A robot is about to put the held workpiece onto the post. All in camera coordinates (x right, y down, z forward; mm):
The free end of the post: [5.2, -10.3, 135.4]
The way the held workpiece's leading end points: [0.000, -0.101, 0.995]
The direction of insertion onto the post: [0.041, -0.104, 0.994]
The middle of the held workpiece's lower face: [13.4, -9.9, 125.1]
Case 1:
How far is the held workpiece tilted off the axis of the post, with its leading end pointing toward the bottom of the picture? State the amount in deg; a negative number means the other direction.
0

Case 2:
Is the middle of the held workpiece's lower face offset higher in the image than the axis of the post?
yes

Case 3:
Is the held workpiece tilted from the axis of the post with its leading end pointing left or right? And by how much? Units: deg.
2° left

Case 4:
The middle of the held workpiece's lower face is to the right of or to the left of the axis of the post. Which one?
right
